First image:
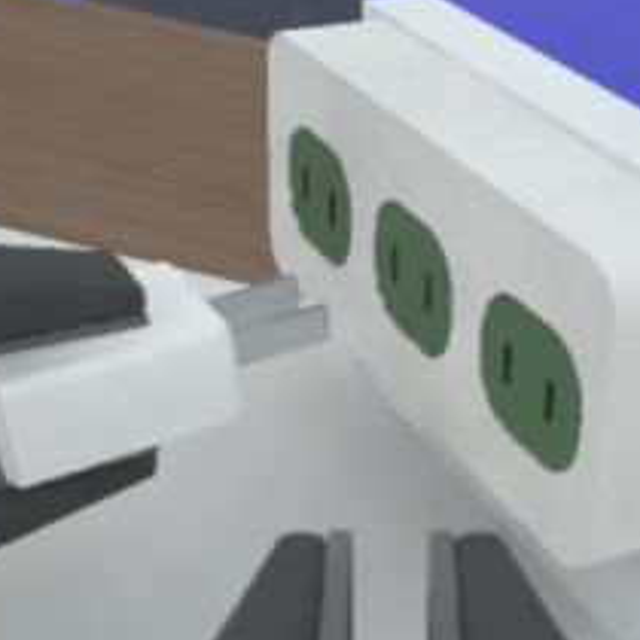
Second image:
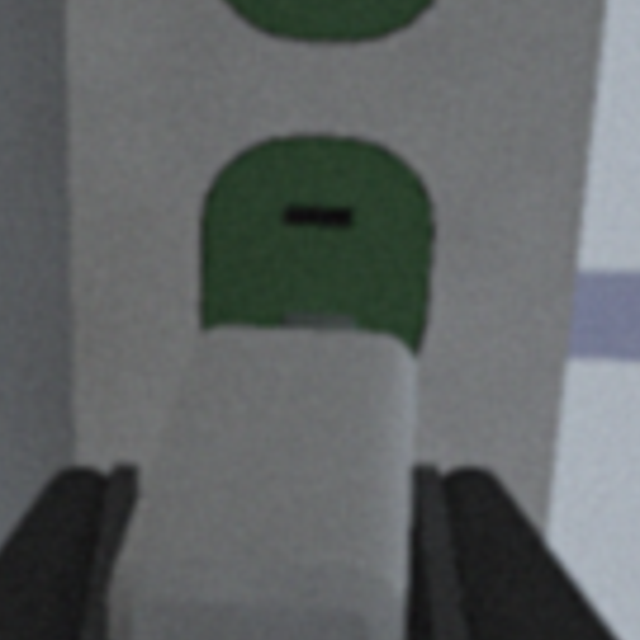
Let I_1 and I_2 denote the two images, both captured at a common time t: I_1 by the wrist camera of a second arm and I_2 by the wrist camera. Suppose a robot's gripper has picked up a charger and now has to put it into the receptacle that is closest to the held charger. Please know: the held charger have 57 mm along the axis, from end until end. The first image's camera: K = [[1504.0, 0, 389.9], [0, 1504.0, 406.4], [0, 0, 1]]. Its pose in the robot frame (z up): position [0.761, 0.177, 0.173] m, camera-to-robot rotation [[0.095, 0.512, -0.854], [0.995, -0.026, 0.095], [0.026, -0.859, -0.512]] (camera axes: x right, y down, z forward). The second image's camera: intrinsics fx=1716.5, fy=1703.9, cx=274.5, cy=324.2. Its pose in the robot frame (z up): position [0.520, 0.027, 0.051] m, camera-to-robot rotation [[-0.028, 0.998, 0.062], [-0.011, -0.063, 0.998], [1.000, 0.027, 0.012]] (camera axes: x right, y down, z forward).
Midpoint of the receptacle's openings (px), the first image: (411,278)
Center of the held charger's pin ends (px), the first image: (312,305)
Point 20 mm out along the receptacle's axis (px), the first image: (306,299)
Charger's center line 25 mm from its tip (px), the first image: (172,346)
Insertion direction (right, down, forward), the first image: [0.90, -0.21, 0.39]
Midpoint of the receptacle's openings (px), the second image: (315,272)
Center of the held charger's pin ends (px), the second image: (318,380)
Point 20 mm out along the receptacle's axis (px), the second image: (319,354)
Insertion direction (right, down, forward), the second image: [0.00, -0.41, 0.91]
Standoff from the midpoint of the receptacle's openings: 20.0 mm
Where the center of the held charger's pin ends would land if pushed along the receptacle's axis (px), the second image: (314,296)
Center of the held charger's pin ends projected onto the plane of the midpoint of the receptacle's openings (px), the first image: (418,285)
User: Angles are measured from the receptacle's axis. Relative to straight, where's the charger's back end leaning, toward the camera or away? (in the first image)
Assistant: It's leaning away from the camera.
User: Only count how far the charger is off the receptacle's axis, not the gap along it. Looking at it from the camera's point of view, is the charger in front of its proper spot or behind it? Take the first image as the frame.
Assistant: front
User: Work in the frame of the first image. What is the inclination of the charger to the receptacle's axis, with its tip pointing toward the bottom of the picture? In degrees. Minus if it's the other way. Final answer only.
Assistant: -5
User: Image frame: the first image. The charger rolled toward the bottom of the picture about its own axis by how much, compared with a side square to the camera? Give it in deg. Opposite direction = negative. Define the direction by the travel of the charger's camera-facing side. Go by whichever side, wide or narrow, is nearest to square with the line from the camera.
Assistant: 29
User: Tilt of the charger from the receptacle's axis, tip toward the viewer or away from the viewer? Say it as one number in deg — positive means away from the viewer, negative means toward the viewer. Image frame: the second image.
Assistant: 0
